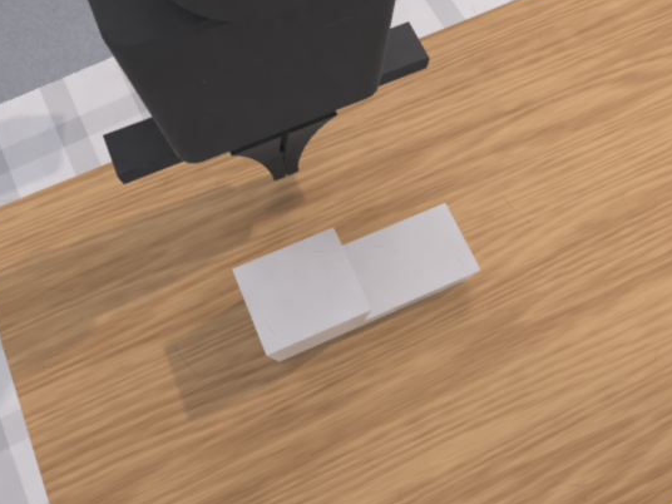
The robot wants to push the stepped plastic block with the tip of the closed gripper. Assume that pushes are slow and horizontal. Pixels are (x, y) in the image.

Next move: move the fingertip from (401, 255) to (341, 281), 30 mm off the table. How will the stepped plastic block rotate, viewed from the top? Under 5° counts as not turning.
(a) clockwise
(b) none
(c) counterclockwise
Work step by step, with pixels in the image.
In the image, it goes mostly left.
The center of mass is at (339, 287). Projected to the push's height, it's at (340, 281).
The push's line passes through the center of mass.
Pushing left, through the center of mass, slides it with almost no turn.
Answer: b
